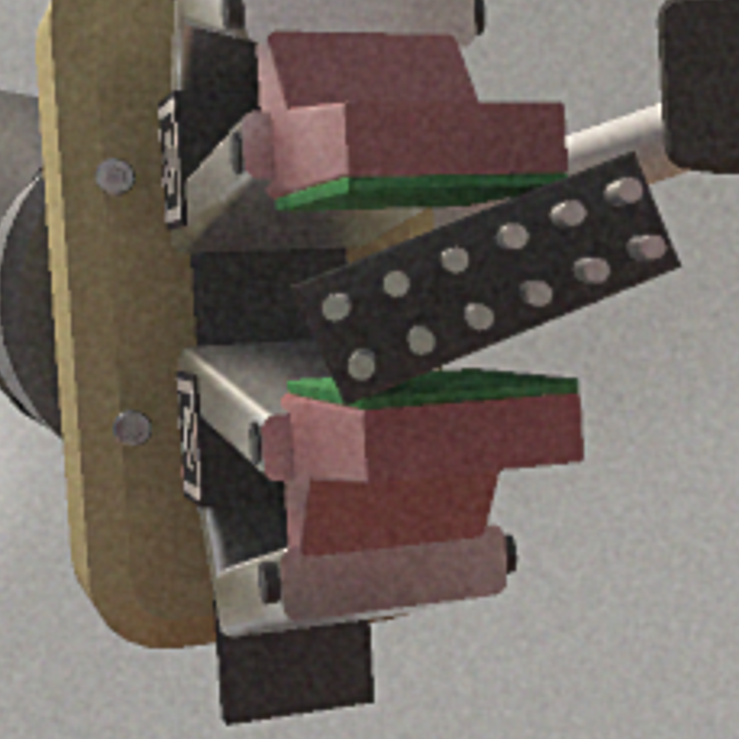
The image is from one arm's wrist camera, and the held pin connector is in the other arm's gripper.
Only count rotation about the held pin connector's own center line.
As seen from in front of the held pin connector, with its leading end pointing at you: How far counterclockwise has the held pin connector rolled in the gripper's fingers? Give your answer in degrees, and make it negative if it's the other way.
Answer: +19.6

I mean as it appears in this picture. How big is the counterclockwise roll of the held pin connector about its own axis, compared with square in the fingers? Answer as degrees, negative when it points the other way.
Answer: +19.6

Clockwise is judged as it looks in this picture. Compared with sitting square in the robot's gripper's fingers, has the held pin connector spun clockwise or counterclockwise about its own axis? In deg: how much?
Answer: 19.6° counterclockwise
